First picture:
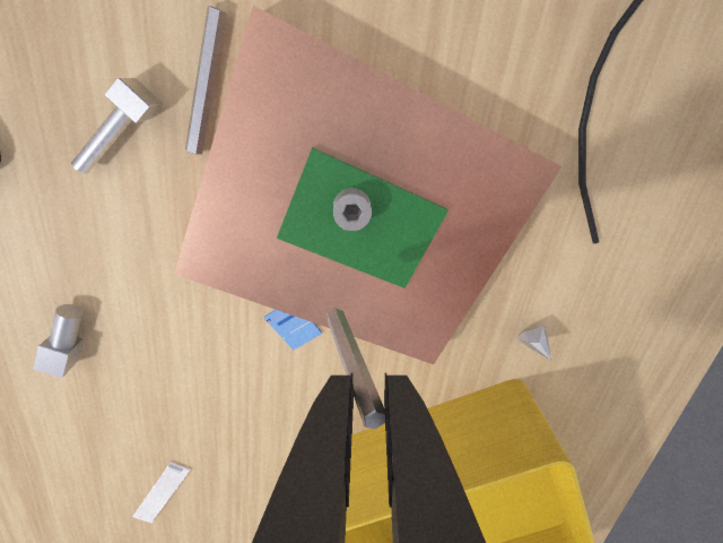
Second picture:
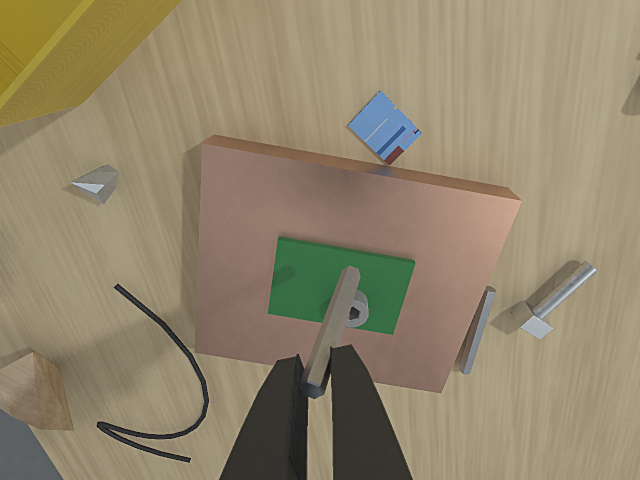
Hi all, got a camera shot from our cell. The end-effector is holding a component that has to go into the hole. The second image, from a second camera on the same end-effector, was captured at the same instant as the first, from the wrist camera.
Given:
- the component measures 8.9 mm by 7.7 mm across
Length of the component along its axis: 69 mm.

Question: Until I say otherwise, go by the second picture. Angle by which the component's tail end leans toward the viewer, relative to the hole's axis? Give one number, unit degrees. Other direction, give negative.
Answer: -3.2
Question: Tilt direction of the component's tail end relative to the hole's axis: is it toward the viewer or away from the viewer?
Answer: away
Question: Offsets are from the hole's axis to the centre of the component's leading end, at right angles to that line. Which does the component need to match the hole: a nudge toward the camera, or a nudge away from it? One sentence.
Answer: It needs a nudge away from the camera.
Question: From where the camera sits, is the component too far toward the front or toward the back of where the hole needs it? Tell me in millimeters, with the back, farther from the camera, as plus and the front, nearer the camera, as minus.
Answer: -43.3 mm
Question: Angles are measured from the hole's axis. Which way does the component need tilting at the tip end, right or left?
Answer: Left
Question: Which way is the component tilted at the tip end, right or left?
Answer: Right
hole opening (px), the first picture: (352, 213)
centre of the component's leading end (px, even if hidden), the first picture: (335, 315)
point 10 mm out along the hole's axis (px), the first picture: (352, 219)
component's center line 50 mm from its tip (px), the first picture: (361, 383)
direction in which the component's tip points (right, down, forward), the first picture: [-0.27, -0.41, 0.87]
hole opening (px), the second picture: (351, 314)
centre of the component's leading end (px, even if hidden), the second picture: (351, 272)
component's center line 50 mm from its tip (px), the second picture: (325, 349)
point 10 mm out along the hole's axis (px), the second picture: (351, 325)
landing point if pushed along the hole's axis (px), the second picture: (350, 246)
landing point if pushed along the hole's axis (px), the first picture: (335, 288)
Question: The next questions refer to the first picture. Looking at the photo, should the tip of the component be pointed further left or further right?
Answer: It should be pointed further right.
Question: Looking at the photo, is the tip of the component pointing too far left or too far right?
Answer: It's pointing too far left.
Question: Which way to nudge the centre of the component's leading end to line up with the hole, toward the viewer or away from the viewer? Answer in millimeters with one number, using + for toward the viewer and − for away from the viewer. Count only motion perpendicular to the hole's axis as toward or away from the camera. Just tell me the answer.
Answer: 42.4
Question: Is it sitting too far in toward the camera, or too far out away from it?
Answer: Too far out away from it
